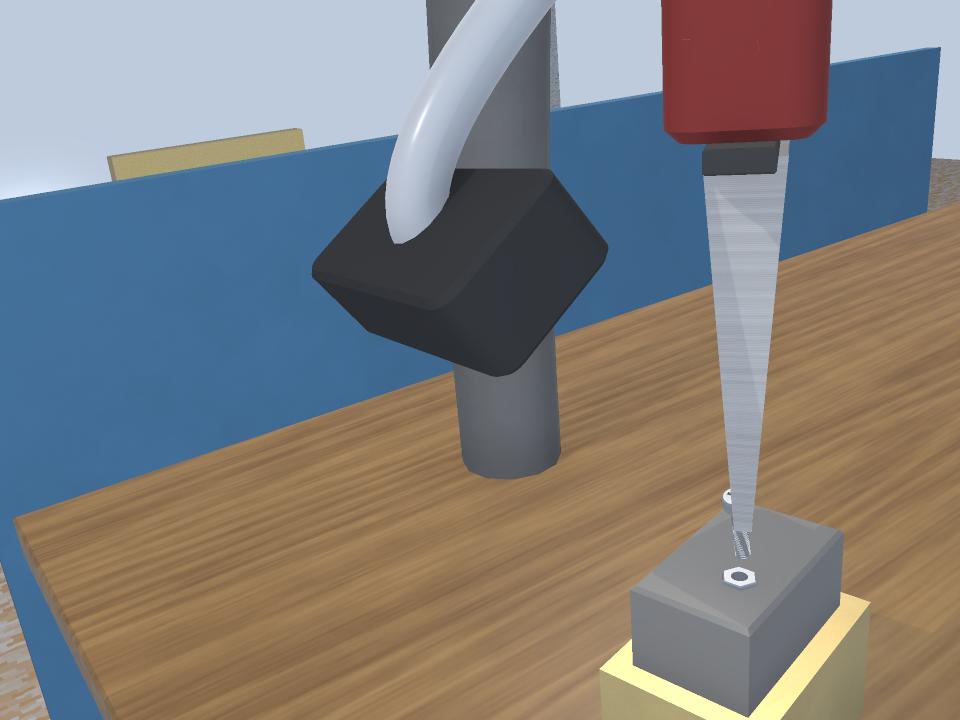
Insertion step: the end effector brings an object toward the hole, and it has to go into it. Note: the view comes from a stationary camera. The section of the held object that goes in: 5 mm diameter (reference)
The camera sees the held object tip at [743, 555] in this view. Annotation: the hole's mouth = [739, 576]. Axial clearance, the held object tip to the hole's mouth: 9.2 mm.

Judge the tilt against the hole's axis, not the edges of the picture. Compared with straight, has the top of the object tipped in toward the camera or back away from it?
It has tipped 11 degrees in toward the camera.
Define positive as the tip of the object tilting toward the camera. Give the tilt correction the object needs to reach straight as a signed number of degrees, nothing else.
11
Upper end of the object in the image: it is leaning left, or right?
left
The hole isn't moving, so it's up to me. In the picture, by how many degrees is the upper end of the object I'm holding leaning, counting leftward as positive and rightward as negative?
5°
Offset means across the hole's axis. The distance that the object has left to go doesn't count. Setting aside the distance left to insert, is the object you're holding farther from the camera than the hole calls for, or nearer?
Nearer
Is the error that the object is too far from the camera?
No
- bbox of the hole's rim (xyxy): [730, 571, 748, 581]
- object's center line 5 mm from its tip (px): [741, 543]
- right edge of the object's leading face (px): [750, 555]
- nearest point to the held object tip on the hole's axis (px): [739, 552]
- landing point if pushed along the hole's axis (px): [742, 578]
